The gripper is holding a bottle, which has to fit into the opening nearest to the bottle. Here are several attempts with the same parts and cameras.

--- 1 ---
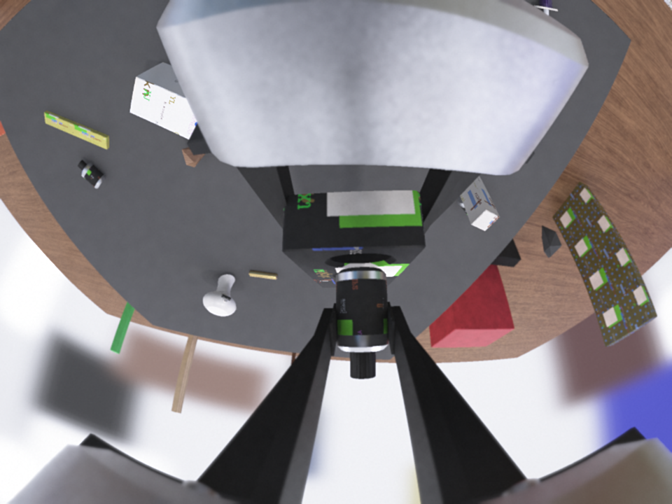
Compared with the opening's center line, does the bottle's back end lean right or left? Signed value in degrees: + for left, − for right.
0
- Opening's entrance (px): (360, 261)
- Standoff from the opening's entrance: 4 mm

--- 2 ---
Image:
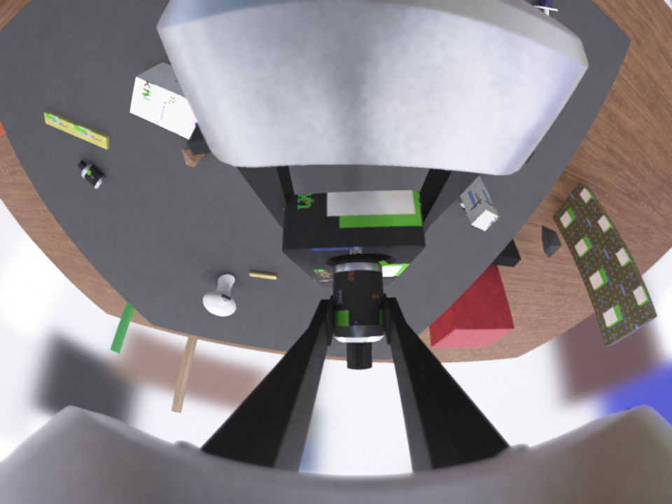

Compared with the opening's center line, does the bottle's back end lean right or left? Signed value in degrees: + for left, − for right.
0
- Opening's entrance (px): (360, 261)
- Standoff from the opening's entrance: 0 mm

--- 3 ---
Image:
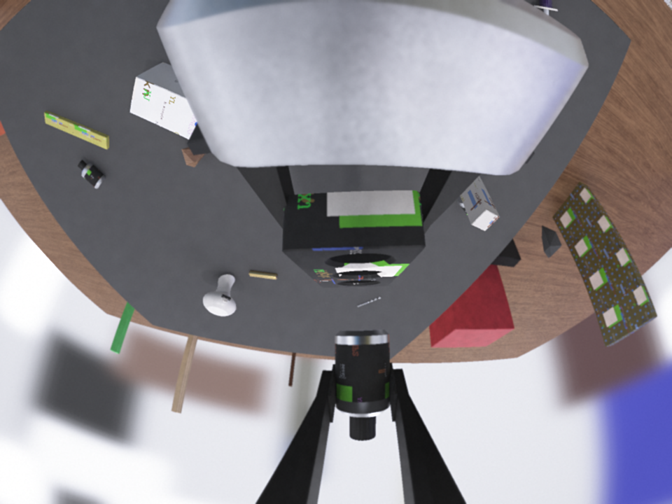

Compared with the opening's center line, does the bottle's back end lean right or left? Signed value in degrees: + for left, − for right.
0
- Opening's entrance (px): (360, 261)
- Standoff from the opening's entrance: 29 mm
